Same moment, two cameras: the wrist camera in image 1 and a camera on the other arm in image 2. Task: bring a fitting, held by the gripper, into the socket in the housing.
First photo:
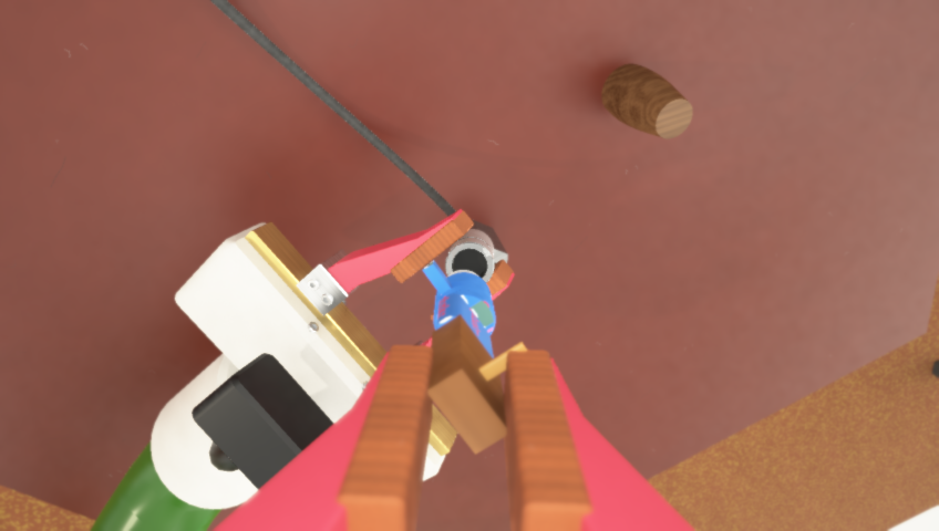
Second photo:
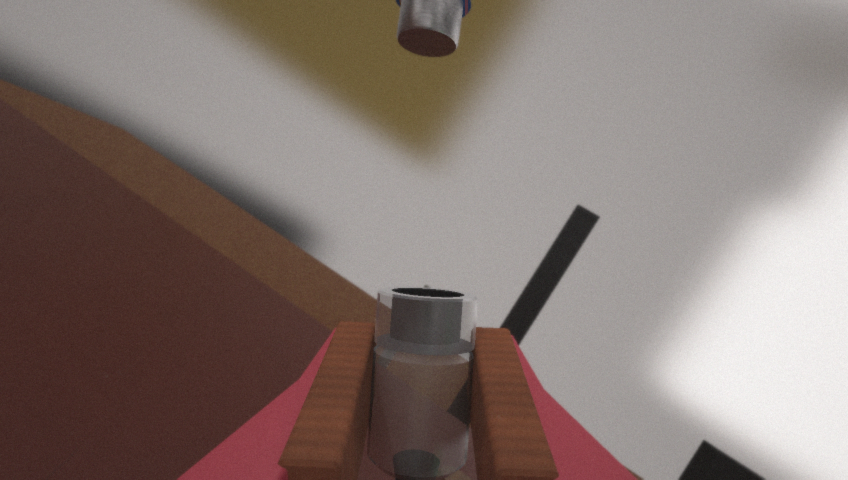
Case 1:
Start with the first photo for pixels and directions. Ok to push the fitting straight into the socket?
Not yet. Tilt the fitting's back end 3.9° left, pivoting on its tip. Move the fitting 4.2 mm down in the image. Then slide it straight in.
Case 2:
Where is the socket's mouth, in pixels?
(469, 266)
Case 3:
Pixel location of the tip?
(463, 289)
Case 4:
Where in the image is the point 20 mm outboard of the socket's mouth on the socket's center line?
(467, 281)
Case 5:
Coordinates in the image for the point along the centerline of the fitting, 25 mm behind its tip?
(464, 325)
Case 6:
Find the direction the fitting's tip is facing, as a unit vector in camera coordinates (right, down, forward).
[-0.03, -0.27, 0.96]
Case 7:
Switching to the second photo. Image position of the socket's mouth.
(427, 292)
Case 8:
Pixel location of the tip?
(426, 43)
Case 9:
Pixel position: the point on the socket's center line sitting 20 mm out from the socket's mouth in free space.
(435, 176)
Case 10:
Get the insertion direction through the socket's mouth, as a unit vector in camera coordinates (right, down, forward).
[-0.07, 1.00, 0.00]
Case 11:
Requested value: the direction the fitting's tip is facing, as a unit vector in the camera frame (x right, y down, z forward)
[-0.14, 0.99, -0.03]
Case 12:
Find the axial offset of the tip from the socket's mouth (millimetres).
43.8
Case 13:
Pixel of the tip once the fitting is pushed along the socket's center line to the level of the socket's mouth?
(409, 289)
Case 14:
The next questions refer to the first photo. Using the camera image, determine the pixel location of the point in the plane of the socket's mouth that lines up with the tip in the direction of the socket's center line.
(469, 254)
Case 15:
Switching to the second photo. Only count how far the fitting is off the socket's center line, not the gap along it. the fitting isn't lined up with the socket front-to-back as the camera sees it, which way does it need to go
forward, toward the camera
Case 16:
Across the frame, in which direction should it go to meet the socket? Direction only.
right
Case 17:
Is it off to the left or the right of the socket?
left
